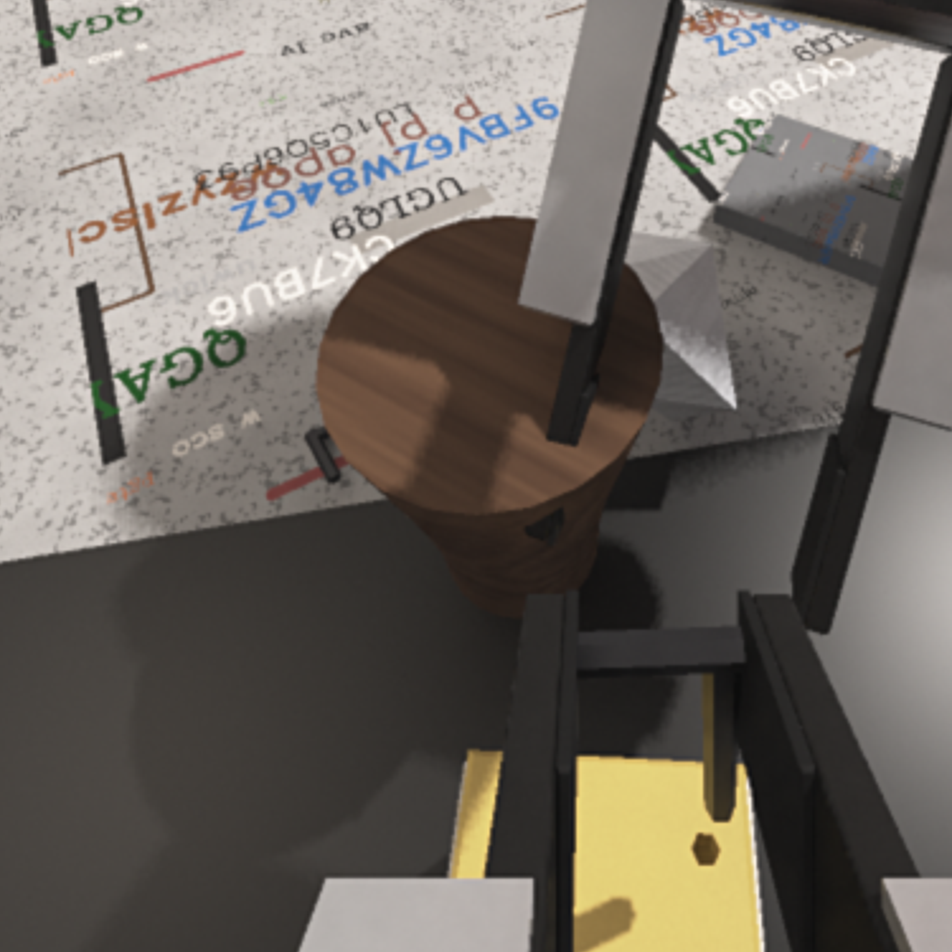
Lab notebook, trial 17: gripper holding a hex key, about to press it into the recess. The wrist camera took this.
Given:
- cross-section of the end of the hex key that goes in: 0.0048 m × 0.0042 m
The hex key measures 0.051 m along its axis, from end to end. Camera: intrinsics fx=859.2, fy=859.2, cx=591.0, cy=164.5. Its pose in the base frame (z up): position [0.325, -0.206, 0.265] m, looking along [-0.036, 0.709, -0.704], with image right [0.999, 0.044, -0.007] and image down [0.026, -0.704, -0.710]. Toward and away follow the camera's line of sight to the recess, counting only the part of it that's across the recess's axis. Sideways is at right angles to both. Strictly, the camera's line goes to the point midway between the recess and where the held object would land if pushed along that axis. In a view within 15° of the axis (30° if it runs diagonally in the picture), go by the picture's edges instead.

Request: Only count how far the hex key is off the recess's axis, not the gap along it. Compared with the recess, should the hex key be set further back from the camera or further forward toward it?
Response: Further back

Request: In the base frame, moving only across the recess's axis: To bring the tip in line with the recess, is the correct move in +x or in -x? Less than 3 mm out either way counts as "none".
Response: none

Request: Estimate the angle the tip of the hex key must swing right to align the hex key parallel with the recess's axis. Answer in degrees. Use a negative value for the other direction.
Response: -4

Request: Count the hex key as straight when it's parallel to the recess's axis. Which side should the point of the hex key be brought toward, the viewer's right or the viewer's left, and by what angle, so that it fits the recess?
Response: The viewer's left, 4°

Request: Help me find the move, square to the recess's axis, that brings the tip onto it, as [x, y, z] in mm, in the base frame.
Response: [0.0, 2.1, -0.3]

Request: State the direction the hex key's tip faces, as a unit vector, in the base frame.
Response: [0.08, -0.16, -0.98]

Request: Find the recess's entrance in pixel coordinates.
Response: [705, 849]

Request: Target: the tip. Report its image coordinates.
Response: [719, 806]

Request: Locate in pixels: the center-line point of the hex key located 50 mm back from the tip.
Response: [722, 644]

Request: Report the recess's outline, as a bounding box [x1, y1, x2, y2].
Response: [691, 833, 720, 865]

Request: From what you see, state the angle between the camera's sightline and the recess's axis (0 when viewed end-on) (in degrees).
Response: 17°

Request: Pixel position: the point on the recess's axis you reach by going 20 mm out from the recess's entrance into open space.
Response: [715, 805]

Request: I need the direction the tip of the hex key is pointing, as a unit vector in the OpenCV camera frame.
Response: [0.08, 0.81, 0.58]

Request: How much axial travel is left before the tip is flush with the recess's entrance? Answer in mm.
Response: 26 mm

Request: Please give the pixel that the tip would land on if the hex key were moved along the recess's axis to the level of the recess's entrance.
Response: [706, 865]
